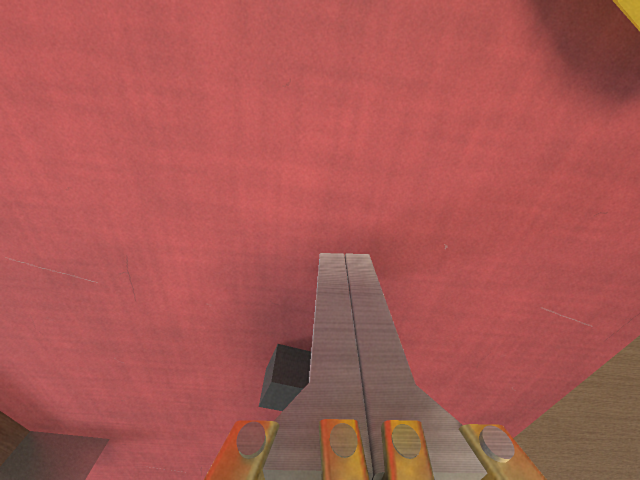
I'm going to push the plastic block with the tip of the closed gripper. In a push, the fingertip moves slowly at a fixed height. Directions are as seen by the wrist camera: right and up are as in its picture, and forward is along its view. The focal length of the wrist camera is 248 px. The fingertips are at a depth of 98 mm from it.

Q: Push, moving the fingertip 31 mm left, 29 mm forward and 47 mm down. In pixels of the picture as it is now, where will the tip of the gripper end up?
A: [276, 362]

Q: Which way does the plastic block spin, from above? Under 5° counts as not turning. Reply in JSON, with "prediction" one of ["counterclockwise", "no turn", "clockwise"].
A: {"prediction": "counterclockwise"}

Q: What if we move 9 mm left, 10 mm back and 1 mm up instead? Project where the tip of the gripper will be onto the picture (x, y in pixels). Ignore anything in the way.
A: [319, 278]

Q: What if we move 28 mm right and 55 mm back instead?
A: [532, 328]
